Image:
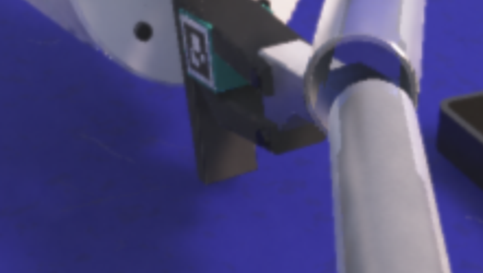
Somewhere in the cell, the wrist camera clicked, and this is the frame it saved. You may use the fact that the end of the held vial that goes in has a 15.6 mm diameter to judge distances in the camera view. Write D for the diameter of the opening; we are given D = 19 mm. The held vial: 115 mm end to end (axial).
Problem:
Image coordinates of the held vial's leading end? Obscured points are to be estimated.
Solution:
(372, 121)
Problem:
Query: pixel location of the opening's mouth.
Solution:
(360, 93)
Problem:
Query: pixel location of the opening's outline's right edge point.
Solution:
(410, 102)
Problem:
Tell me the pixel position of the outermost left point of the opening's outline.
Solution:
(309, 83)
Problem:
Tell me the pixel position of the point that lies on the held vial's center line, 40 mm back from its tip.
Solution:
(388, 235)
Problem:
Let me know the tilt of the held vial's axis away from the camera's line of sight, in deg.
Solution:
23°
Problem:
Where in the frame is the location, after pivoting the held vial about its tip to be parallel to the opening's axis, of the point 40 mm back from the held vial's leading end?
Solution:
(356, 233)
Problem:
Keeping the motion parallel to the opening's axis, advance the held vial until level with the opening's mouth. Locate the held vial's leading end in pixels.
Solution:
(375, 96)
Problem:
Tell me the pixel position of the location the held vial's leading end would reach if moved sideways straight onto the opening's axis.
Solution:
(356, 118)
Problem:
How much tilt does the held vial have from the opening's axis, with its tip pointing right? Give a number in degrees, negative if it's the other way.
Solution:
-7
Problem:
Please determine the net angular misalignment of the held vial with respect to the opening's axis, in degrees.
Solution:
7°
